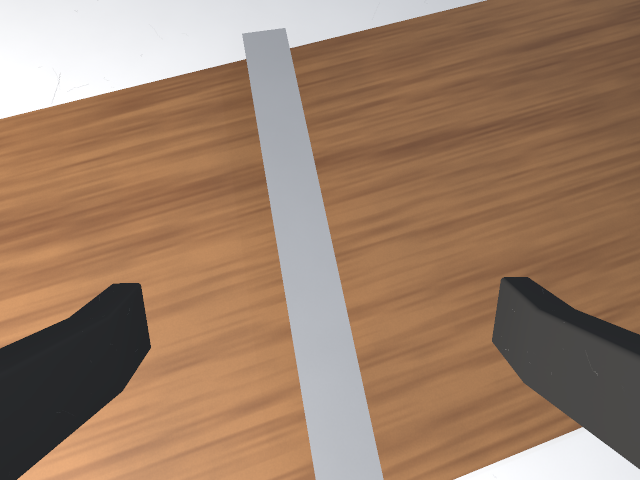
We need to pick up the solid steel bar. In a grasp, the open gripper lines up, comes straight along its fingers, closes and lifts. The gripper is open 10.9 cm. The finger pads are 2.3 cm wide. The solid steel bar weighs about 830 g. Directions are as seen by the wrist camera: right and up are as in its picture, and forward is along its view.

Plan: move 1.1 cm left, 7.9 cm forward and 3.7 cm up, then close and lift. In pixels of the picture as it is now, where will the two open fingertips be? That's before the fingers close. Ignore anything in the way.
[192, 214] and [408, 211]

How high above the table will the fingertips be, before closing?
1.8 cm

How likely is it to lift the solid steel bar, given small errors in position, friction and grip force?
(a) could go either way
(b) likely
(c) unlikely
a

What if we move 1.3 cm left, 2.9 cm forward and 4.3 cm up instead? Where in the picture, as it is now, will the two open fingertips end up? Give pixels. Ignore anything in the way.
[143, 189] and [428, 186]

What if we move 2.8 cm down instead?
[146, 407] and [496, 400]

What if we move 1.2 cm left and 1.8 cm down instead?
[106, 377] and [456, 369]

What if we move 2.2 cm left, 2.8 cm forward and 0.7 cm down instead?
[118, 321] and [406, 316]

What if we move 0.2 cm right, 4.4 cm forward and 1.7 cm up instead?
[195, 255] and [456, 251]

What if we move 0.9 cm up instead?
[146, 289] and [496, 283]
